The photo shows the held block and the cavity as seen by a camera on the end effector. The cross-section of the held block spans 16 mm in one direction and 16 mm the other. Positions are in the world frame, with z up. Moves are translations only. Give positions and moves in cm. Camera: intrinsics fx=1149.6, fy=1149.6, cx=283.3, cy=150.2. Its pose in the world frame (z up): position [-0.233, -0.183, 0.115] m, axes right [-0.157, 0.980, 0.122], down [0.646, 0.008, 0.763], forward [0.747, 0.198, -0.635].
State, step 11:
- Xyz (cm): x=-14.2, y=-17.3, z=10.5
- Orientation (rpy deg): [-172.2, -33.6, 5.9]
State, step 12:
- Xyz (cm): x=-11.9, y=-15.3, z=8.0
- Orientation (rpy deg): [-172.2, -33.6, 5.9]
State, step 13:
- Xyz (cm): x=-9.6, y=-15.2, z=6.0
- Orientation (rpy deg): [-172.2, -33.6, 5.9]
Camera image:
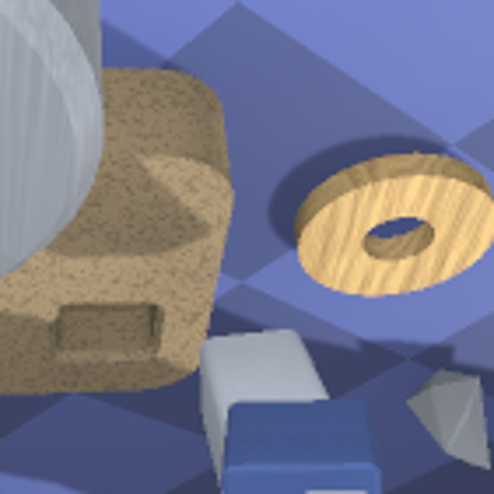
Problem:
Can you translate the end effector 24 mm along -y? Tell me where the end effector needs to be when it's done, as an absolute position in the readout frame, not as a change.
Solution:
x=-9.6, y=-17.6, z=6.0

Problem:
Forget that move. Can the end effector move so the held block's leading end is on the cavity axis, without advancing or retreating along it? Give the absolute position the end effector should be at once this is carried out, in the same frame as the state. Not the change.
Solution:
x=-8.4, y=-17.4, z=6.0
